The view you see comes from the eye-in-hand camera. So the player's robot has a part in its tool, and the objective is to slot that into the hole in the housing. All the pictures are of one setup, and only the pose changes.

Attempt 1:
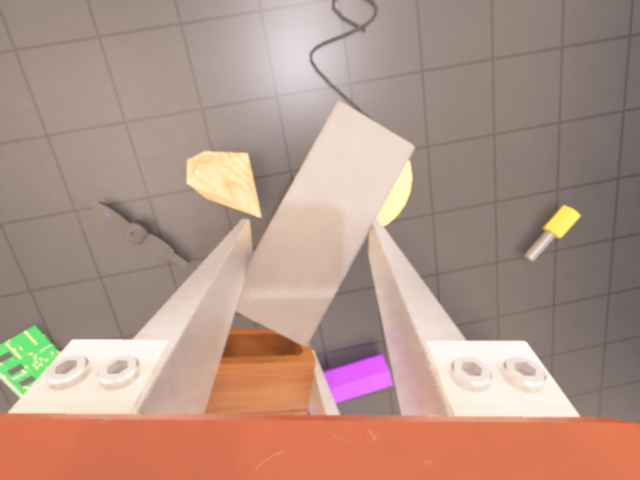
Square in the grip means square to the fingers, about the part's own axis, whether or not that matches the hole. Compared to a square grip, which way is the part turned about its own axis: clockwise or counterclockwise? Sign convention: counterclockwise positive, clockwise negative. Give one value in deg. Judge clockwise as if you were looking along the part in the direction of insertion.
8
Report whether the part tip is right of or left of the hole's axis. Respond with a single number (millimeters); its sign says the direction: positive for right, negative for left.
1.7
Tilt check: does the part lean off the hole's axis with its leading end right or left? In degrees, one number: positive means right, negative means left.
-23
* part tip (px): (267, 322)
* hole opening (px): (260, 344)
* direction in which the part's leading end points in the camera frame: [-0.48, 0.88, -0.02]

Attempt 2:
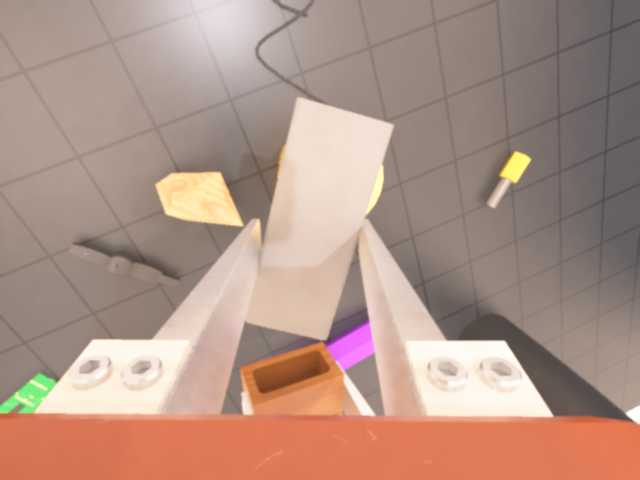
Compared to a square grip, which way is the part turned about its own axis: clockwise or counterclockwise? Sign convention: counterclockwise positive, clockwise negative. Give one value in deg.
1
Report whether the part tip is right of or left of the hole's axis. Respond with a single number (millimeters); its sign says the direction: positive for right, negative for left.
-0.7
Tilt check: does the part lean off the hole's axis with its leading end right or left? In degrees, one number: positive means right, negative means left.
-16
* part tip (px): (287, 322)
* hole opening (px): (291, 370)
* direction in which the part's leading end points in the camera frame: [-0.26, 0.92, 0.28]

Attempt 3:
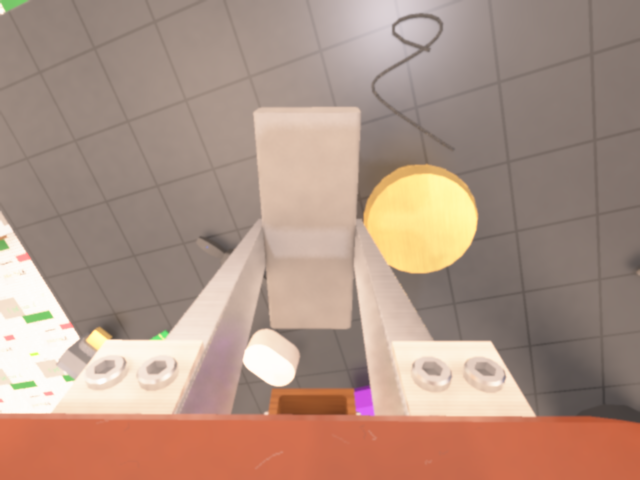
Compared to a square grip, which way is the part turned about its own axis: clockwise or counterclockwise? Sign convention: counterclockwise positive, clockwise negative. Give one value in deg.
0
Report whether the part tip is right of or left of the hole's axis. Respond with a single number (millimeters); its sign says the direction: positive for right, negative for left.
0.0
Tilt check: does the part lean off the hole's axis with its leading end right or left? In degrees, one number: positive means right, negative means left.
0
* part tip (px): (311, 317)
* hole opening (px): (312, 407)
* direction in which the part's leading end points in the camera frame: [0.01, 0.89, 0.46]

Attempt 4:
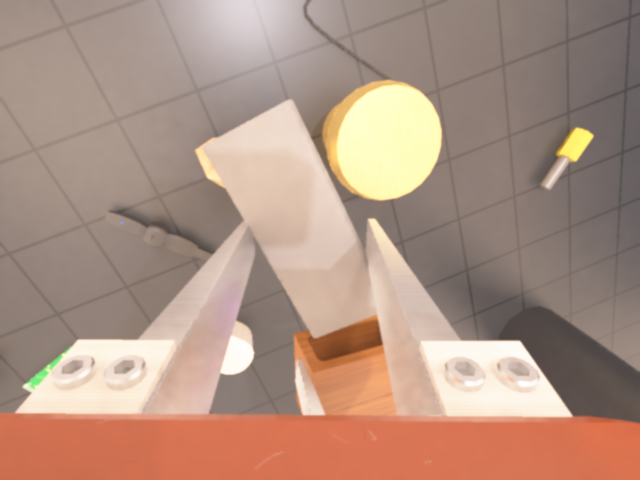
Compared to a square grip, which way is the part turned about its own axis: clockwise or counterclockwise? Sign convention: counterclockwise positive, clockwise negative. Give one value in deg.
-1
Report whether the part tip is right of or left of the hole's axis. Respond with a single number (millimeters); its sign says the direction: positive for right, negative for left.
-1.2
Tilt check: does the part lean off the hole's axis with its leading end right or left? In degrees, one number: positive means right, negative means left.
26
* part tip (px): (349, 315)
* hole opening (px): (351, 339)
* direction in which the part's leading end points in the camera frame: [0.44, 0.84, 0.32]

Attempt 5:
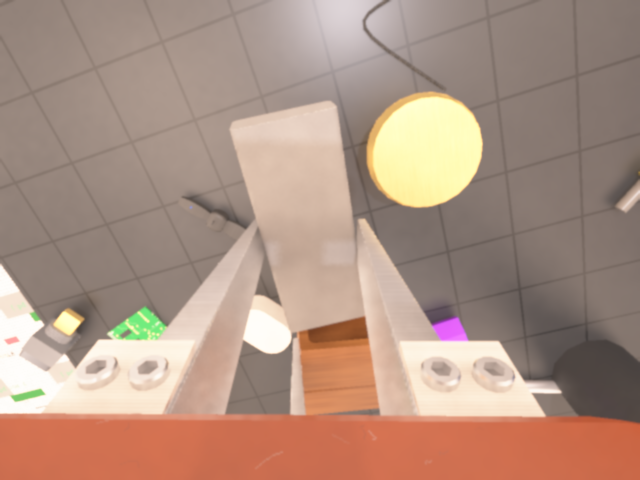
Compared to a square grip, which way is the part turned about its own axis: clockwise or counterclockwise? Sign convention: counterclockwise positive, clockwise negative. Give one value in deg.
8
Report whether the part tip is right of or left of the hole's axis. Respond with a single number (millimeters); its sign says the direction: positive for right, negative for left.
-8.2
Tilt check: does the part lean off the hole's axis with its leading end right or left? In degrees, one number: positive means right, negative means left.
10
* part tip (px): (326, 313)
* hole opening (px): (344, 328)
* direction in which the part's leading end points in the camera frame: [0.18, 0.84, 0.51]

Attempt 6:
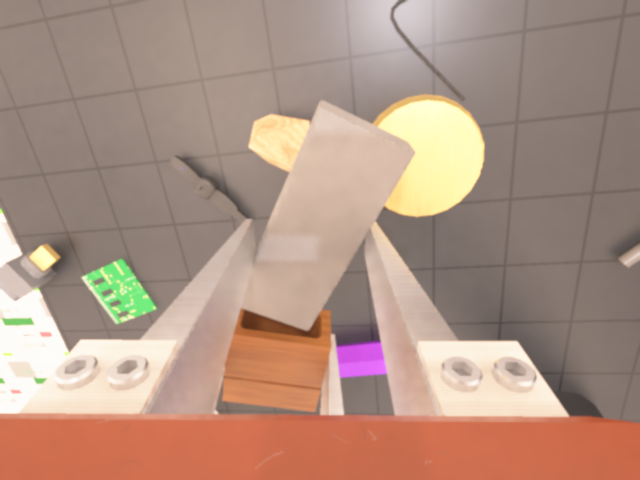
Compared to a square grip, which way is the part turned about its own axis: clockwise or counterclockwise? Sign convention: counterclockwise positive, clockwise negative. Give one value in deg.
-1
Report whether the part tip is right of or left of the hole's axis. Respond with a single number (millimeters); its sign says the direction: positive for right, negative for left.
-3.9
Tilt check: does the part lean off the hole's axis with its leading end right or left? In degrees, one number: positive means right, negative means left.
-15
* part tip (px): (275, 307)
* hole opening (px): (282, 321)
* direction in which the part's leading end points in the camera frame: [-0.41, 0.77, 0.48]
